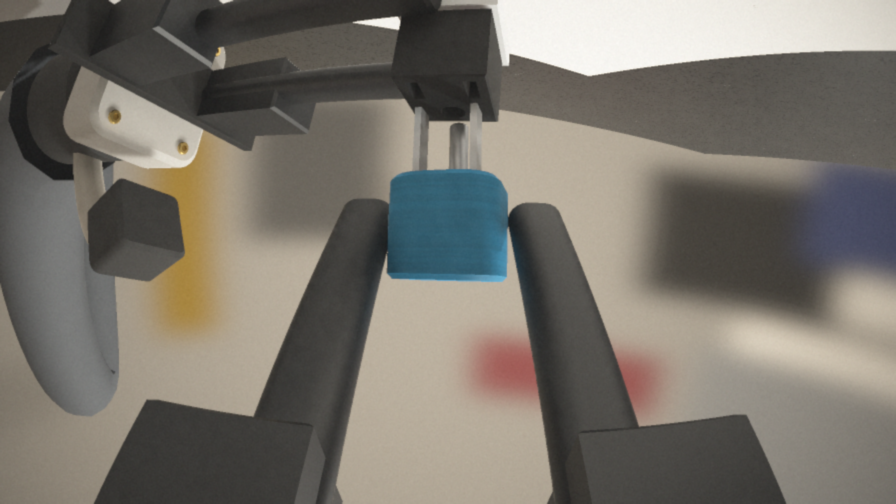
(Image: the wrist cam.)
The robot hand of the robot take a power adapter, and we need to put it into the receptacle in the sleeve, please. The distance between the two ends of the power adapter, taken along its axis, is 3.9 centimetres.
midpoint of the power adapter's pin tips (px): (454, 116)
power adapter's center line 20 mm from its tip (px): (452, 197)
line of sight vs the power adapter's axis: 68°
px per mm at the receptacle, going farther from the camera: 1.9
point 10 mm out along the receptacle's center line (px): (443, 141)
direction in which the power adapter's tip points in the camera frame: [0.03, -1.00, 0.07]
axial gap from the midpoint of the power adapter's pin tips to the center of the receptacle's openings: 1 mm
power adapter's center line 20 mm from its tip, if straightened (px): (445, 196)
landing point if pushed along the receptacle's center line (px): (454, 112)
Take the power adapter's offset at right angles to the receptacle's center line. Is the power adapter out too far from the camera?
Yes
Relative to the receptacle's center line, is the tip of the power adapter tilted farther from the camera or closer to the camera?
closer
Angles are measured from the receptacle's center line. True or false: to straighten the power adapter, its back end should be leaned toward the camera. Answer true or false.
true
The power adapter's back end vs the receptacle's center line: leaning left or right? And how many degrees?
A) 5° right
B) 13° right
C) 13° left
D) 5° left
A
